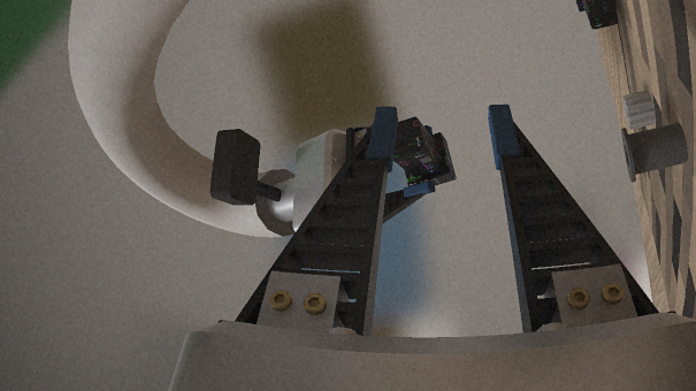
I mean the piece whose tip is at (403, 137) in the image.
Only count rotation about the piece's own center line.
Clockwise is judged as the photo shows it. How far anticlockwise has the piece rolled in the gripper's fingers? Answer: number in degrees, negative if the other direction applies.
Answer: 11

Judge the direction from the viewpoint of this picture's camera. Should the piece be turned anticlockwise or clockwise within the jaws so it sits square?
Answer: clockwise

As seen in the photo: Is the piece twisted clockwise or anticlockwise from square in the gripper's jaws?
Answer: anticlockwise

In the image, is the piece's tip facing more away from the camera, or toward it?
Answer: toward

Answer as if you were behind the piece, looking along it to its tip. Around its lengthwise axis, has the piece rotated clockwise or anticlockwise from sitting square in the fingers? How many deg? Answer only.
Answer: clockwise, 11°
